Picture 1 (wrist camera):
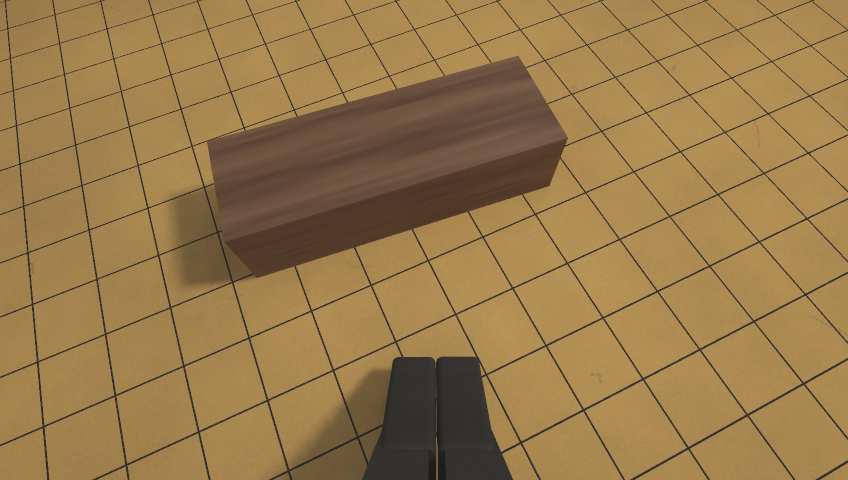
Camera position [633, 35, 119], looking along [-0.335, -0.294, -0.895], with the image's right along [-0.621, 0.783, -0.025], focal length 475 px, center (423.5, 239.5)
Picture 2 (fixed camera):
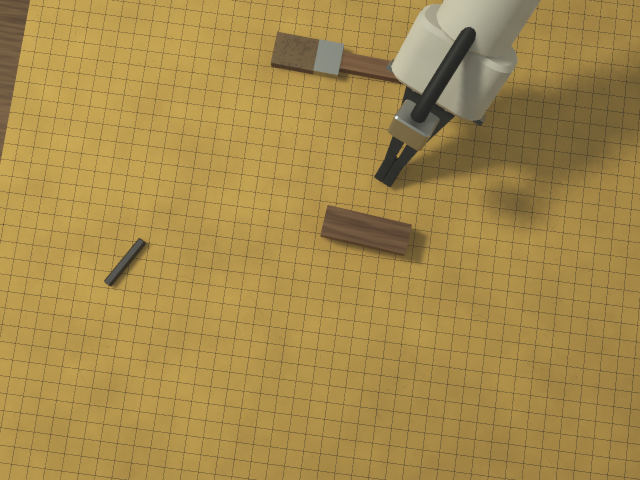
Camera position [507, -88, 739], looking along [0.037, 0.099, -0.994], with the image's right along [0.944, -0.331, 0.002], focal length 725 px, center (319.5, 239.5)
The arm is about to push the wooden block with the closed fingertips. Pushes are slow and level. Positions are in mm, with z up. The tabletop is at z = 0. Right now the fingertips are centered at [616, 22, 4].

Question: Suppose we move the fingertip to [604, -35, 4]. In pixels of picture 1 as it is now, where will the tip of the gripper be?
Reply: [304, 211]

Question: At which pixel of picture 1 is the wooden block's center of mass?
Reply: [389, 165]

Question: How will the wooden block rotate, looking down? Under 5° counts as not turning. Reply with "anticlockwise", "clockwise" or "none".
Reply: clockwise
